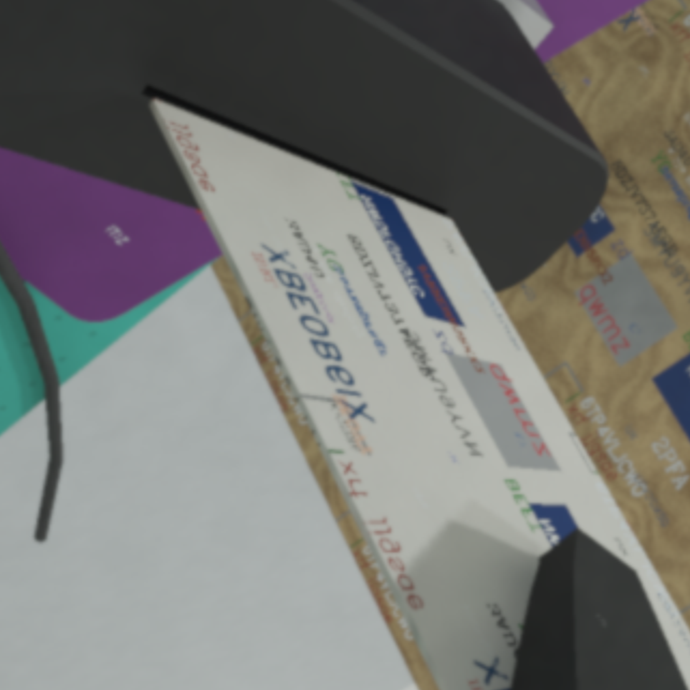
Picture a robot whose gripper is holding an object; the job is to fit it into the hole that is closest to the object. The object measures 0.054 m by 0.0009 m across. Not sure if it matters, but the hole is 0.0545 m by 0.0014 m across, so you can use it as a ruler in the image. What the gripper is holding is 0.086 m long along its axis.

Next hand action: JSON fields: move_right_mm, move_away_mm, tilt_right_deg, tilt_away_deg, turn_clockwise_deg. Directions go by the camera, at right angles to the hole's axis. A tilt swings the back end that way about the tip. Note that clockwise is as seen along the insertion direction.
{"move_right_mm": 0.0, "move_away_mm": 0.1, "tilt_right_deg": 0, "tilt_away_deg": 0, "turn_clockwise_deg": 0}
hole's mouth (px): [320, 161]
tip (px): [324, 170]
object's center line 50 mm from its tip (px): [489, 472]
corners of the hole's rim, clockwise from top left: [153, 87], [444, 208], [439, 215], [147, 96]
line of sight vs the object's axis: 49.6 deg
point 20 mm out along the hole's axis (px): [381, 274]
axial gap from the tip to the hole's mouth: 1.7 mm
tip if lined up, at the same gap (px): [325, 171]
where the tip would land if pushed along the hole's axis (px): [319, 161]
